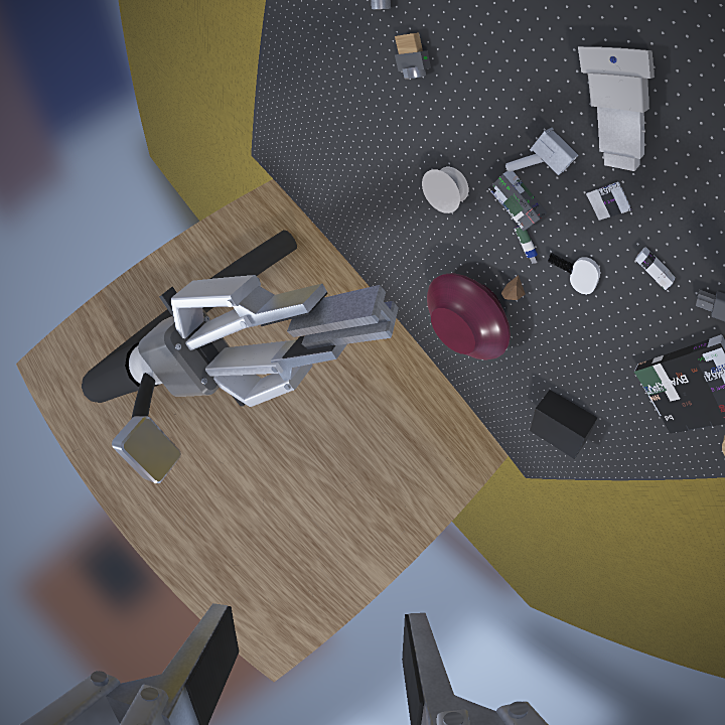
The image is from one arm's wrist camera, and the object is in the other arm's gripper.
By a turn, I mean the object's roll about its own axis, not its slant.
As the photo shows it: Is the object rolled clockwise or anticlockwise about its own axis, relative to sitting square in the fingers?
anticlockwise

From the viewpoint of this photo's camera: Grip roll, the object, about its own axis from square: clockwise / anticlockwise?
anticlockwise

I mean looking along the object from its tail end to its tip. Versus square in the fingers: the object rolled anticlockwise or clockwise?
clockwise
